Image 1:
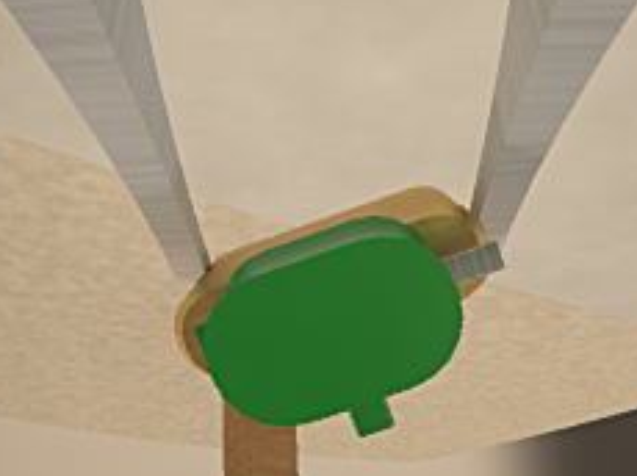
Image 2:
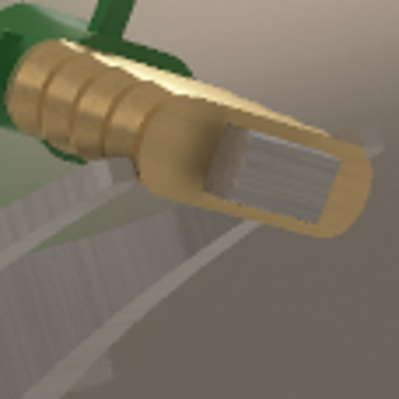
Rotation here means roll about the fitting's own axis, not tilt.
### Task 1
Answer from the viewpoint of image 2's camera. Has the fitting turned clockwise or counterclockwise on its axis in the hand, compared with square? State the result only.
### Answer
Clockwise
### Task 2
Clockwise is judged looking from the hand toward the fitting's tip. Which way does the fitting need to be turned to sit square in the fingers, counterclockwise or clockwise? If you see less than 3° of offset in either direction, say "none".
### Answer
Clockwise
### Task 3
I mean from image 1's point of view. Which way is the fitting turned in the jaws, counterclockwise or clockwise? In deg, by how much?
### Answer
Counterclockwise, 17°
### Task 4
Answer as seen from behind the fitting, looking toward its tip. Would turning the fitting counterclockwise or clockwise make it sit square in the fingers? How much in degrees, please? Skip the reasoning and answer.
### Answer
Clockwise, 17°
